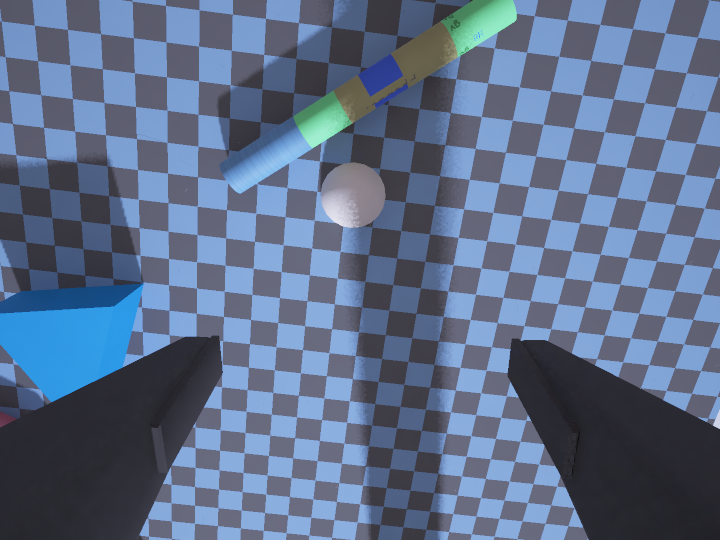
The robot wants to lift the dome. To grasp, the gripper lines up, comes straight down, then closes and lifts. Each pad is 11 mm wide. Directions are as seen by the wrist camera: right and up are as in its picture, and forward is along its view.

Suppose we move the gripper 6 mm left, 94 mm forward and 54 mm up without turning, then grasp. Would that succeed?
No.
